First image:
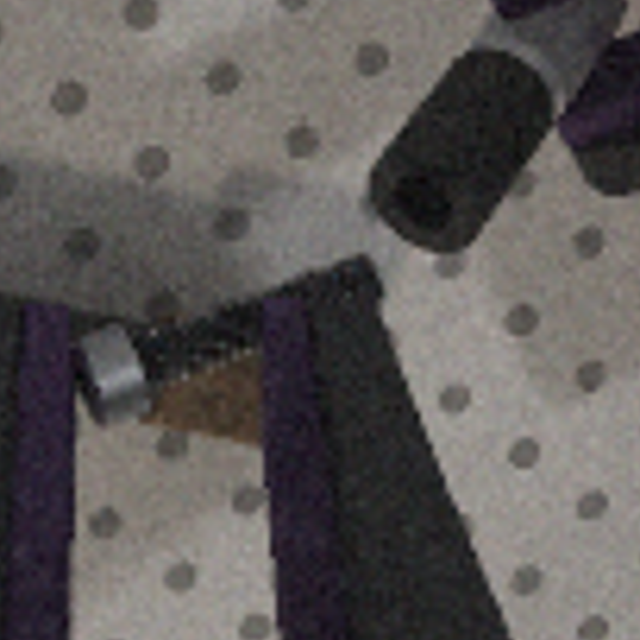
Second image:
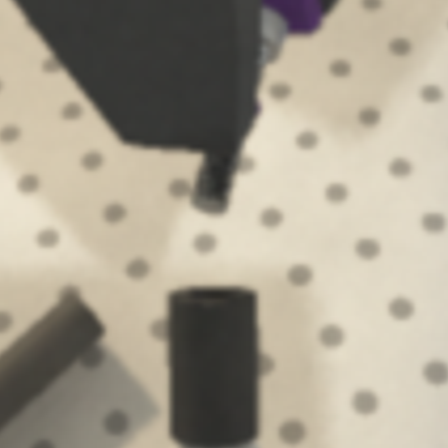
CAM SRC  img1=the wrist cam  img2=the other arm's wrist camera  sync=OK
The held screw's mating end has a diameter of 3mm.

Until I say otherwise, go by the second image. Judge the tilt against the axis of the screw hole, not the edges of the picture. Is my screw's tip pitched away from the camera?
No.
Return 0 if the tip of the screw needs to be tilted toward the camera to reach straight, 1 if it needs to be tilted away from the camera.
1
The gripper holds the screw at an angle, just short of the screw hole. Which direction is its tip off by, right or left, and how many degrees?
Left, 15 degrees
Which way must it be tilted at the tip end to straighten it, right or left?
right
